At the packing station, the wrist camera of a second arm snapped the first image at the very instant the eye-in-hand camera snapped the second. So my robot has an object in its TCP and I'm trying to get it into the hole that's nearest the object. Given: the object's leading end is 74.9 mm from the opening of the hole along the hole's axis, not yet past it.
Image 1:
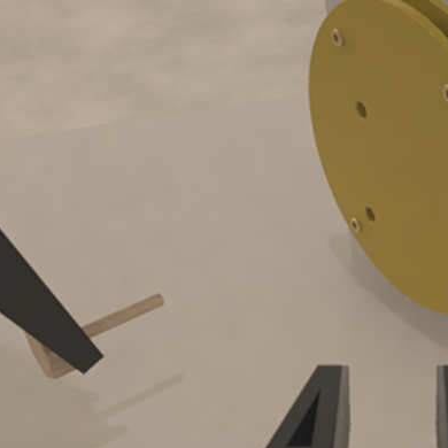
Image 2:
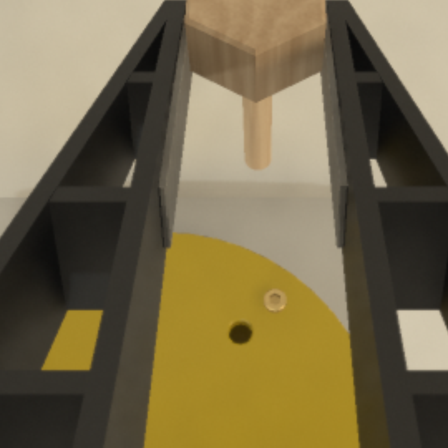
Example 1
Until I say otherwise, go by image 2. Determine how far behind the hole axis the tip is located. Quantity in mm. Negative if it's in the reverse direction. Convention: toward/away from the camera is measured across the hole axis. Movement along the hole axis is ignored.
0
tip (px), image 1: (161, 298)
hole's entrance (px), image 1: (369, 215)
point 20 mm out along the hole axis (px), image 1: (320, 237)
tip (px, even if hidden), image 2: (257, 160)
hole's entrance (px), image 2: (240, 331)
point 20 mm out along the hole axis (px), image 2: (237, 296)
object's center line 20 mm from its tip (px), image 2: (256, 85)
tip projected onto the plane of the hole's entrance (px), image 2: (260, 332)
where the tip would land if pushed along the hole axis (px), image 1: (362, 209)
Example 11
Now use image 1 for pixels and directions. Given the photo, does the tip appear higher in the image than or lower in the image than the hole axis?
higher
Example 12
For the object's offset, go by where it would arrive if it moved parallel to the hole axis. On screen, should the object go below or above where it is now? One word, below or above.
below
